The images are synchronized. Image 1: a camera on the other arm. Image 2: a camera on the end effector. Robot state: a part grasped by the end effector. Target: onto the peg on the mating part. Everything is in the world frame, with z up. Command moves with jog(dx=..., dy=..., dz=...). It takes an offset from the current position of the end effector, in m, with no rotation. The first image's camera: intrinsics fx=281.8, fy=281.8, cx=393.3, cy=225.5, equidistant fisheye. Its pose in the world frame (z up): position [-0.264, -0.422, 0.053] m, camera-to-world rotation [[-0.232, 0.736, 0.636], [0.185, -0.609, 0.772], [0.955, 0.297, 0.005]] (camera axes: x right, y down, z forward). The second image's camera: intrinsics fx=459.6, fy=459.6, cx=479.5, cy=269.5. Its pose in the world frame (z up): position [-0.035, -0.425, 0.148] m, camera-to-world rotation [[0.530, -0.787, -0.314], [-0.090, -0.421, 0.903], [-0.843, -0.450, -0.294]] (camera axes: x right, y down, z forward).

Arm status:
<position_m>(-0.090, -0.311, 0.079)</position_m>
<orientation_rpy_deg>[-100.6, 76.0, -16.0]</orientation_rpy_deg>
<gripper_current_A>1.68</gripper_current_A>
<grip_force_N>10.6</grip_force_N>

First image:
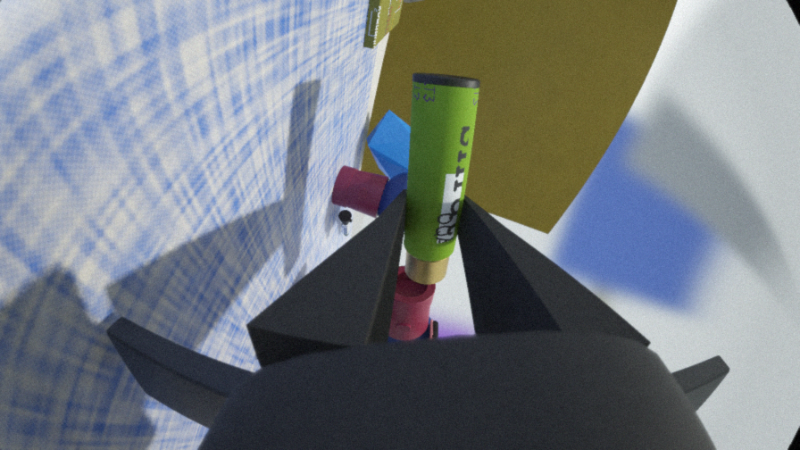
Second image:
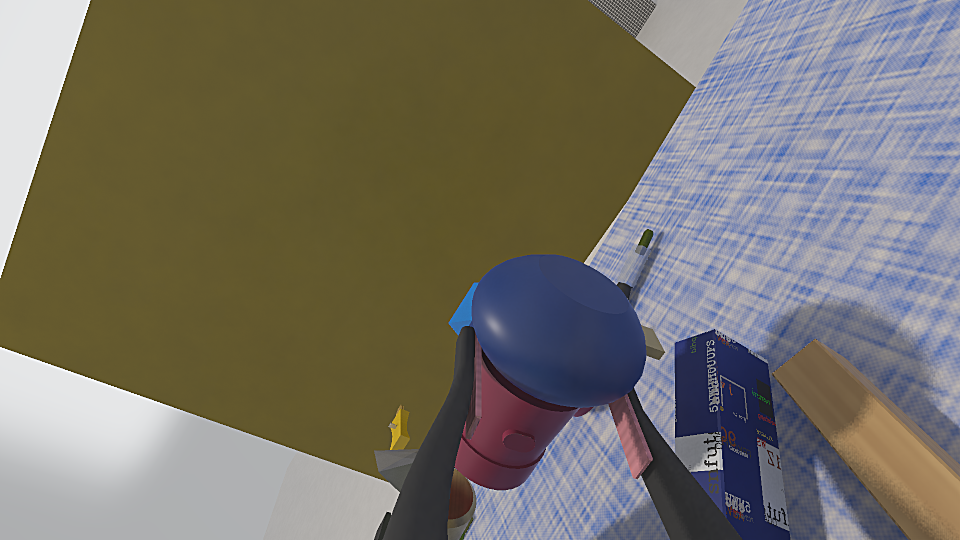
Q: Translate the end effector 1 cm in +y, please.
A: jog(dx=0.000, dy=0.010, dz=0.000)
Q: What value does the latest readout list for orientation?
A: [-100.6, 76.0, -16.0]
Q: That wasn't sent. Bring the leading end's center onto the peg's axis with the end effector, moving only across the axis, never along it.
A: jog(dx=-0.003, dy=-0.007, dz=0.009)
